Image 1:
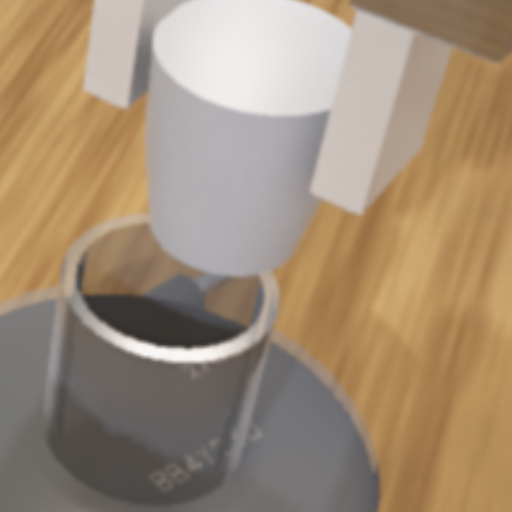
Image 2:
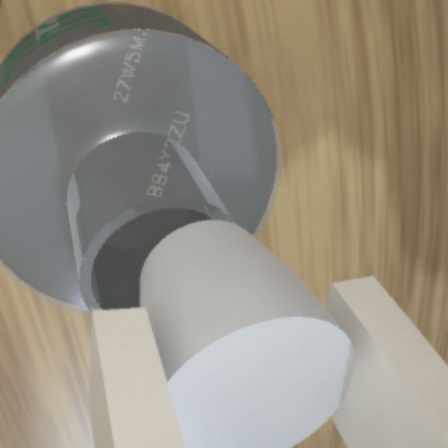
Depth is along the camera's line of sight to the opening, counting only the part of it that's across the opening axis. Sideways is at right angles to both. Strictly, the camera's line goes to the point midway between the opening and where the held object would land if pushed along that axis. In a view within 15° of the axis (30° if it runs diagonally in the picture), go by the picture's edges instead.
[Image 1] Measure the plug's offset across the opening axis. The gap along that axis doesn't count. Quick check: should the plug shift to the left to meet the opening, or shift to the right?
It should shift to the left.
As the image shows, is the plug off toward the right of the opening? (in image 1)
Yes
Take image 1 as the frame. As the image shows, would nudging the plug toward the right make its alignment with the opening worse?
Yes
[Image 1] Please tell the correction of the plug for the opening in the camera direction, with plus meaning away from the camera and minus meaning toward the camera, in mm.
-3.5 mm
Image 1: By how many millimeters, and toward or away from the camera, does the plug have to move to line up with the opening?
3.5 mm toward the camera.
